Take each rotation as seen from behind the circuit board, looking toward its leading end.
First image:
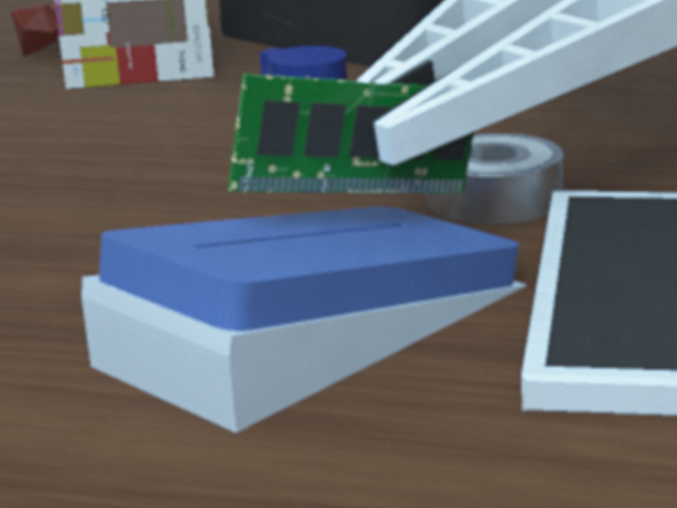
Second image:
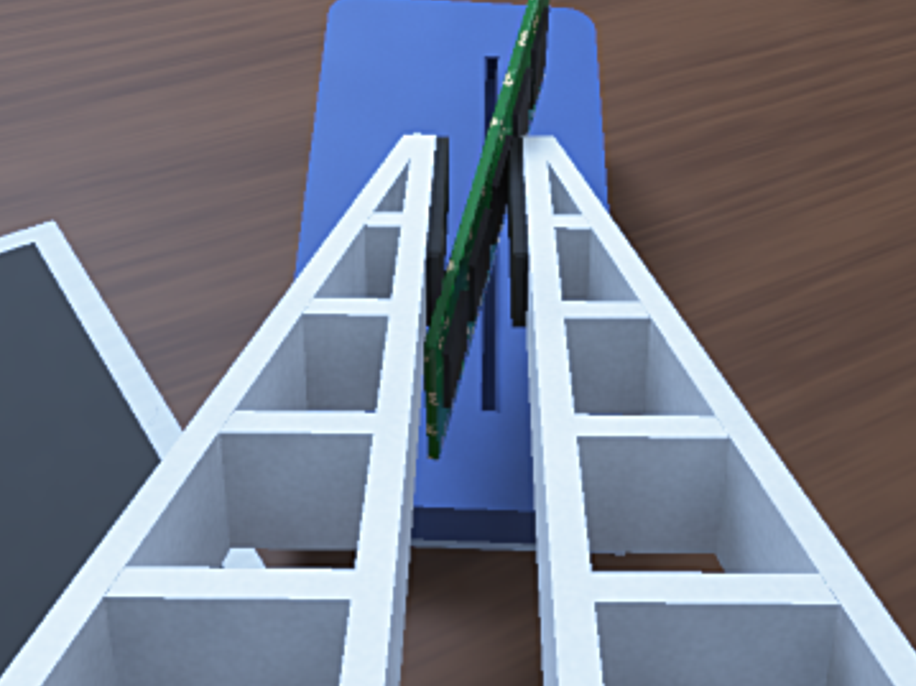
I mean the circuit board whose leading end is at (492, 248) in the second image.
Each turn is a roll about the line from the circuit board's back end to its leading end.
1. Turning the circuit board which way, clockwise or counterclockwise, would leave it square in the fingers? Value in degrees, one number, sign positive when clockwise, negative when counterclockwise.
-13
